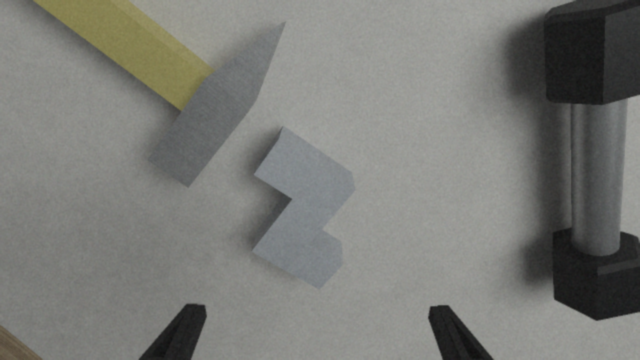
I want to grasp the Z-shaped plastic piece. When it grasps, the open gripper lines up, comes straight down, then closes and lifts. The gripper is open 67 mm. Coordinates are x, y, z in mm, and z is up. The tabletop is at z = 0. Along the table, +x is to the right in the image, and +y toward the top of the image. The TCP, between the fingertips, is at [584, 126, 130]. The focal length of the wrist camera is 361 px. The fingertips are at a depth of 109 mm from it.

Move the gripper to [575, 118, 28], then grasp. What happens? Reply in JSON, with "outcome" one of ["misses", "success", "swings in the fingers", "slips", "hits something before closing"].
{"outcome": "misses"}
